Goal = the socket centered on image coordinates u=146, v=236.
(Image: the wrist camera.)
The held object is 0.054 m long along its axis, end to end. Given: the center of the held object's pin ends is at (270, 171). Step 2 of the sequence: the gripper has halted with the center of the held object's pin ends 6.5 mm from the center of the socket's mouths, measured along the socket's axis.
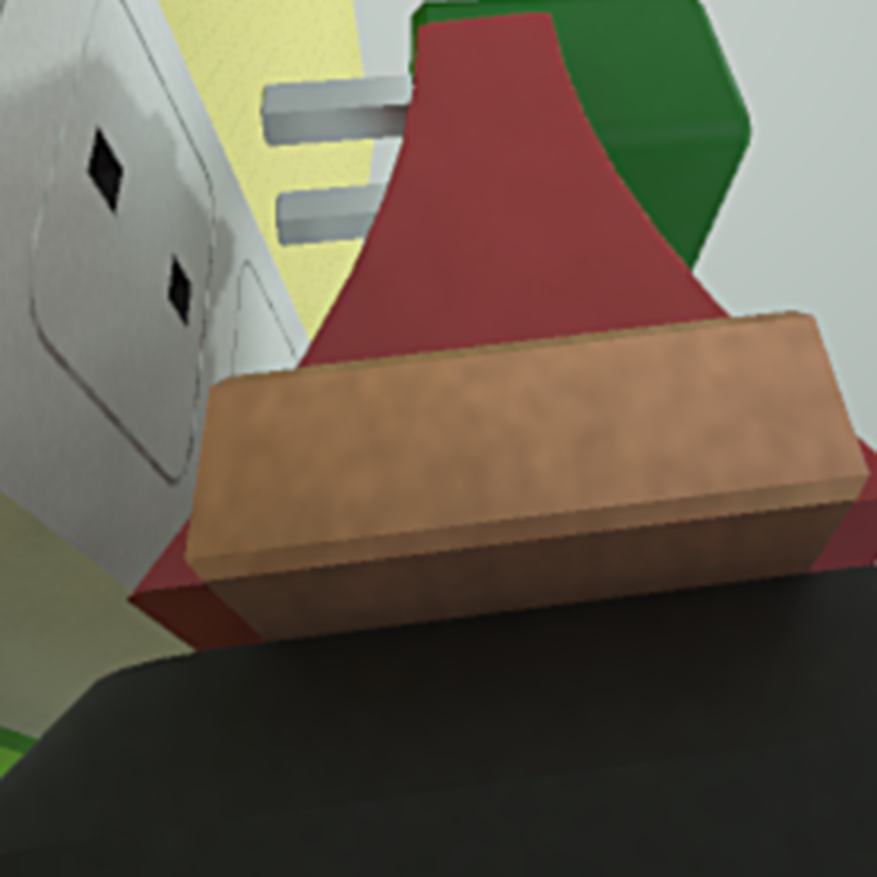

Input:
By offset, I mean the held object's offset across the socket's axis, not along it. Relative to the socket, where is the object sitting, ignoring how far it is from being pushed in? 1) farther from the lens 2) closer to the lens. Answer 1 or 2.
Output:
1
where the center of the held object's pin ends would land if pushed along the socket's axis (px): (215, 179)
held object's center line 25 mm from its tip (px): (476, 154)

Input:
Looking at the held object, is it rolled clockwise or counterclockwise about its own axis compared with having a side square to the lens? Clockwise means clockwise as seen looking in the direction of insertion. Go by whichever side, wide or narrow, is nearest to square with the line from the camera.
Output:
clockwise

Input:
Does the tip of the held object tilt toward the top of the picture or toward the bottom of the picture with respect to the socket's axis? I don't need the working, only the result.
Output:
up

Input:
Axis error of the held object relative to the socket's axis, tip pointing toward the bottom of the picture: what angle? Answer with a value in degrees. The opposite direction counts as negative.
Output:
-4

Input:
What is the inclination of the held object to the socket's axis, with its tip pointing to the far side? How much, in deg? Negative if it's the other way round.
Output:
-7

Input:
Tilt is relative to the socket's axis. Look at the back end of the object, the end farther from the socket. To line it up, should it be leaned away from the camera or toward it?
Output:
Toward it
